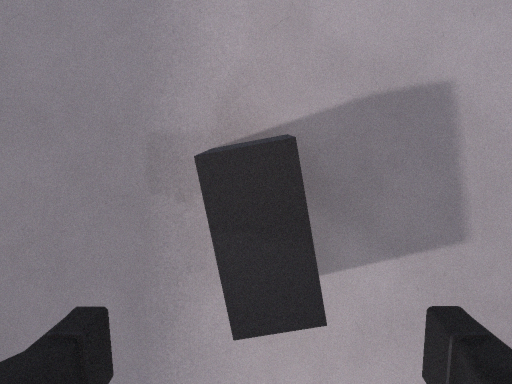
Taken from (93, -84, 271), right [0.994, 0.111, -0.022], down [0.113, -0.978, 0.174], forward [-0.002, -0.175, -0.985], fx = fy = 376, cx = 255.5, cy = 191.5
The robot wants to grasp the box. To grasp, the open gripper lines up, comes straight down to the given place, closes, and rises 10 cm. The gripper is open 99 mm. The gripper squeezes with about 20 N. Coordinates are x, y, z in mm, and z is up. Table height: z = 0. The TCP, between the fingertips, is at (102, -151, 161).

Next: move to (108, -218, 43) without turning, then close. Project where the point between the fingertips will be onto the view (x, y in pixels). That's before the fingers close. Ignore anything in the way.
(262, 333)

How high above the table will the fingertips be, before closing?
43 mm

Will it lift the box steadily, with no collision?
No
